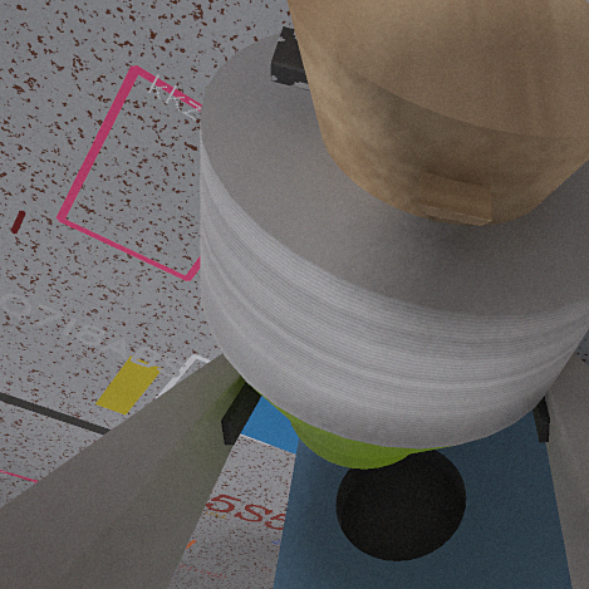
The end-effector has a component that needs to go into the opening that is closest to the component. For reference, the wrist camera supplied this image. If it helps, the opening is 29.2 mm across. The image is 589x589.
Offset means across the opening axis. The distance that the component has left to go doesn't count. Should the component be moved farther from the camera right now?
No
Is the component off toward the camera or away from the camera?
away from the camera
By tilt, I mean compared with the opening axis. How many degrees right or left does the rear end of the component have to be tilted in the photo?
16° left.
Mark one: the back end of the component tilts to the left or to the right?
right
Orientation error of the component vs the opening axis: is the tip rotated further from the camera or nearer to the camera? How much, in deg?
Further, 4°
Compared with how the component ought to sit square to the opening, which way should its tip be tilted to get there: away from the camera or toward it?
Toward it
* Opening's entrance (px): [401, 498]
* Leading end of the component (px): [359, 408]
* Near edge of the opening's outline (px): [412, 559]
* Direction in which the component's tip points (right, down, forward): [-0.28, 0.62, 0.73]
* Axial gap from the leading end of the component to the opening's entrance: 30 mm
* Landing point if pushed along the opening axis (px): [374, 484]
